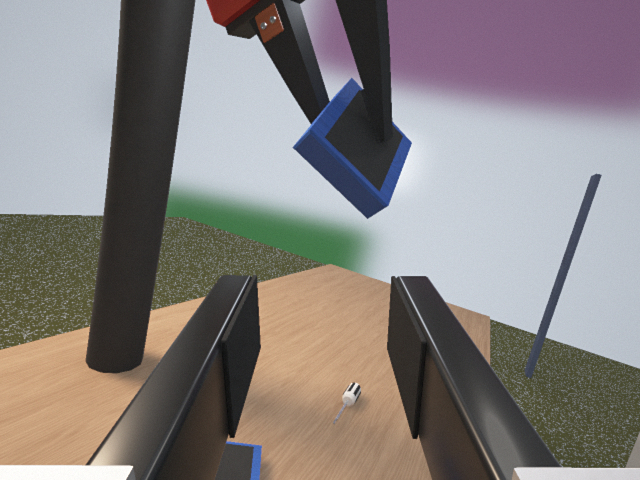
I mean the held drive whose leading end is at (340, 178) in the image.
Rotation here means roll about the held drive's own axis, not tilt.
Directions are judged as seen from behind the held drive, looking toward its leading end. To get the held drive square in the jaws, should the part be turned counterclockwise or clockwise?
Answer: counterclockwise
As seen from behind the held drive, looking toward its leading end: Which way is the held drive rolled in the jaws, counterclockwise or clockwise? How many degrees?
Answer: clockwise, 19°
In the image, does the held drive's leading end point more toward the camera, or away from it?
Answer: toward
